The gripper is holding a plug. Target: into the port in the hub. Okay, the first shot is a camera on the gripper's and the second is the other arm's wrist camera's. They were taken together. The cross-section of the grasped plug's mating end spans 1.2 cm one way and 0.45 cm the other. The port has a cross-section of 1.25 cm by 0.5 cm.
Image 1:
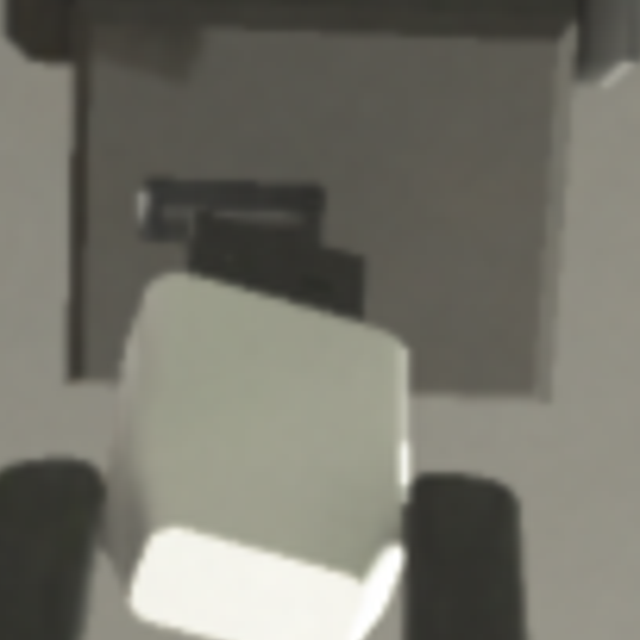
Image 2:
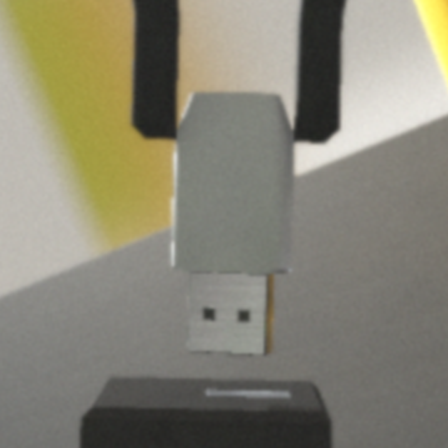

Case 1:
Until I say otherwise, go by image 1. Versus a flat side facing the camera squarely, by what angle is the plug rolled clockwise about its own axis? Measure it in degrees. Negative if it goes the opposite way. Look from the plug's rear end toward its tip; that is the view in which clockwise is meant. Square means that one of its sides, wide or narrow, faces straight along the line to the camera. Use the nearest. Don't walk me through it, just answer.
+14

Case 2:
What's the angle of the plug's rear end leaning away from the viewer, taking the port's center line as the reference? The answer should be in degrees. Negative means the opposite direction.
+1

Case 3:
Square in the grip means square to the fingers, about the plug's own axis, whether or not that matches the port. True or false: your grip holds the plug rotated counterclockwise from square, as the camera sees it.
False

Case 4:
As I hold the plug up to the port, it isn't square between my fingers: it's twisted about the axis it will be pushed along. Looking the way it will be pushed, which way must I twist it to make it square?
Counterclockwise

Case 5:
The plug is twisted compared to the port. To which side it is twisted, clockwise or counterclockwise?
Clockwise

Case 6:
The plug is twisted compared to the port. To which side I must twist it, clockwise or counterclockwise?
Counterclockwise

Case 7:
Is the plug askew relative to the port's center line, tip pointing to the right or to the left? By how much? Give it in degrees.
0 degrees

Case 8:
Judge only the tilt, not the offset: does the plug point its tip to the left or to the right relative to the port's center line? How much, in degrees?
0 degrees
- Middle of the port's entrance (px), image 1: [233, 213]
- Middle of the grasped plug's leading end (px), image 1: [272, 259]
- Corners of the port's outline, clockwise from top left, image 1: [143, 177], [326, 184], [323, 249], [141, 242]
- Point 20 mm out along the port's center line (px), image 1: [219, 364]
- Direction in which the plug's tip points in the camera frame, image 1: [-0.02, -0.31, 0.95]
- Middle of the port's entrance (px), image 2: [248, 393]
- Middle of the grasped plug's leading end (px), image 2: [229, 352]
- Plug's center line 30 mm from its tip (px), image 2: [235, 149]
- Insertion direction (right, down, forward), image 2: [-0.02, 1.00, -0.02]
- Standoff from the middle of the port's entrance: 6.0 mm
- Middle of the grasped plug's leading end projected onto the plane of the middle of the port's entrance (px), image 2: [228, 392]
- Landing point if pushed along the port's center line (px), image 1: [275, 216]

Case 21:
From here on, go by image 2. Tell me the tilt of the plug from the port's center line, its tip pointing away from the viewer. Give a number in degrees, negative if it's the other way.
-1

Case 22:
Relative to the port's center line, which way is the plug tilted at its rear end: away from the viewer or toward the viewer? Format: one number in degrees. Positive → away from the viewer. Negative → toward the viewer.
+1
